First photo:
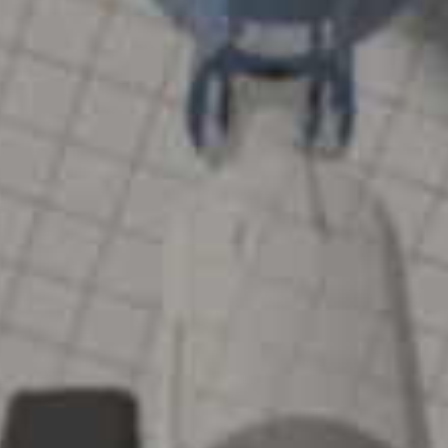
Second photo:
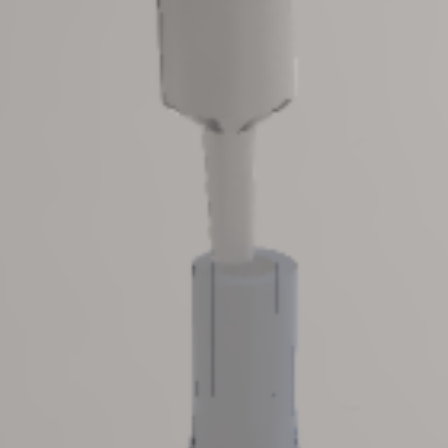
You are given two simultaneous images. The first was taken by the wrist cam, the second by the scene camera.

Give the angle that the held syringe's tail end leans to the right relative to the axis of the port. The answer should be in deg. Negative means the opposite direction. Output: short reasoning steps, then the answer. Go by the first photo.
Tip at (275, 138)
30 mm back along its center line: (288, 368)
If it were straight, that would be at (264, 360)
The difference has a component of 24.0 px to the right
At about 18.99 px/mm, that's 24.0 / 18.99 = 1.3 mm
Its tail end leans asin(1.3 / 30) = 2° that way, so its tip points to the left
Answer: 2

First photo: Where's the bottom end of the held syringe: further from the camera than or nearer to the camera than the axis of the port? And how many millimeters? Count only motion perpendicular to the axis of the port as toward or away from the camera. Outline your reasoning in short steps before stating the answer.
The first photo: tip at (275, 138), port at (270, 114)
The second photo: tip at (232, 256), port at (244, 265)
Let g be the gap along the axis, d the offset away from the first photo's camera, and s the offset to the right in the first photo
s ≈ 0.4 mm
In the first photo it looks 1.5 mm out along the axis: 0.38 g + 0.93 d = 1.5
In the second photo it looks 1.0 mm out along the axis: 0.93 g + 0.09 d - 0.36 s = 1.0
Solving: g = 1.1 mm, d = 1.2 mm
Answer: further, 1.2 mm
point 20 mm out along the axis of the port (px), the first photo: (263, 249)
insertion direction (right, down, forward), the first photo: [0.02, -0.48, 0.88]
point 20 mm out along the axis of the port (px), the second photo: (244, 78)
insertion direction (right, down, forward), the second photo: [-0.01, 0.86, 0.51]
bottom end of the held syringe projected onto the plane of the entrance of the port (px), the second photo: (232, 265)
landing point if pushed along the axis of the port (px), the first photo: (275, 132)

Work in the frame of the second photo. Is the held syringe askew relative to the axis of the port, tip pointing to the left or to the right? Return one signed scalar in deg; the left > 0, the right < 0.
-1

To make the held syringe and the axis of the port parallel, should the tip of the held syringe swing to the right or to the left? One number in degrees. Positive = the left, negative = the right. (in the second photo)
1
